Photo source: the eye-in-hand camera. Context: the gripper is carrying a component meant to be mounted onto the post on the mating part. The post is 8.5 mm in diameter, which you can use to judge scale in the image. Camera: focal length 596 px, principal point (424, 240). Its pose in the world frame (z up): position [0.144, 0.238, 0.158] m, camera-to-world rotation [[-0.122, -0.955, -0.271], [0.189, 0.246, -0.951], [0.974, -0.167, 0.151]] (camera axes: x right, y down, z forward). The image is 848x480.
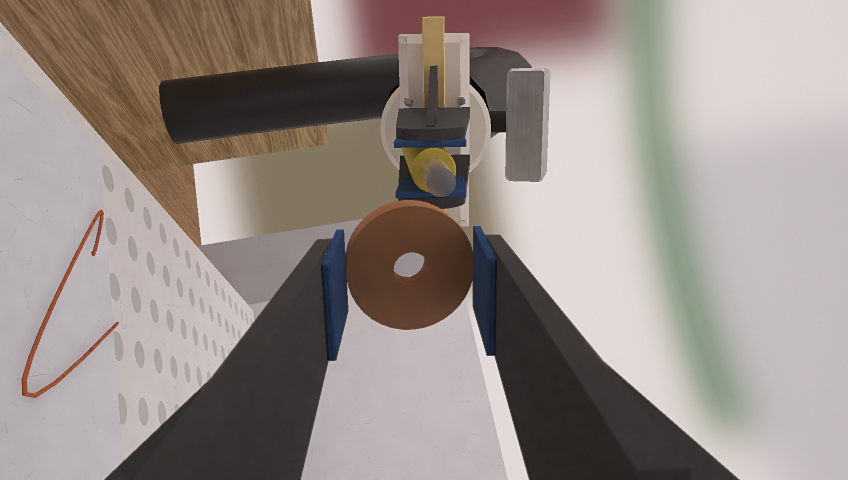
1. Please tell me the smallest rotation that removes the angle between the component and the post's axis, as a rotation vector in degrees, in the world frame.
[-5, 0, 0]

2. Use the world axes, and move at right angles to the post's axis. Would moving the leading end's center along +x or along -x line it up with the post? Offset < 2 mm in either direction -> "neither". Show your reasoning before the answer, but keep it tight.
Move right ≈ 10.4 mm, along [-0.12, 0.11, 0.99]
Move toward the bottom of the picture ≈ -20.5 mm, along [-0.99, -0.01, -0.12]
x: 10.4 × -0.12 + -20.5 × -0.99 = 19.0 mm
Answer: +x

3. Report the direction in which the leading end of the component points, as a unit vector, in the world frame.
[0.01, -1.00, 0.03]

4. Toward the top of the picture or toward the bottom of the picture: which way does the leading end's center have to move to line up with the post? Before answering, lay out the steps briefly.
Leading end at (407, 260), post at (441, 182)
Gap along the axis ≈ 8.8 mm
Pushed straight on, it lands at (405, 251)
Its miss has a component of 68.6 px toward the bottom of the picture
Scale that way ≈ 3.35 px/mm
Offset = 68.6 / 3.35 = 20.5 mm
Answer: Up

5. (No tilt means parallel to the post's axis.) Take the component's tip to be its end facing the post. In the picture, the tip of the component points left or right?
left

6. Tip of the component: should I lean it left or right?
Right.

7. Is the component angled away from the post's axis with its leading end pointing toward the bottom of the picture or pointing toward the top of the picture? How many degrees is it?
0°
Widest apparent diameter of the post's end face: 30 px
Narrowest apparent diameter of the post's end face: 29 px
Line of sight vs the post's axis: 12°
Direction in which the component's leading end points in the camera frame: [-0.16, -0.26, 0.95]
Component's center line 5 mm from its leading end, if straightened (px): (408, 265)
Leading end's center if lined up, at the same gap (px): (444, 187)
